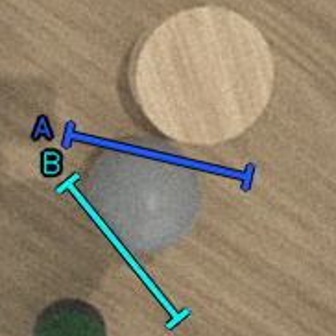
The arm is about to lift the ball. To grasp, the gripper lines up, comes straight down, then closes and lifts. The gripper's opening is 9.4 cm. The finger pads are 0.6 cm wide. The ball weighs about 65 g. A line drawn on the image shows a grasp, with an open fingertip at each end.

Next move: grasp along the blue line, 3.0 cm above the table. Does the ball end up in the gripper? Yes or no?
No
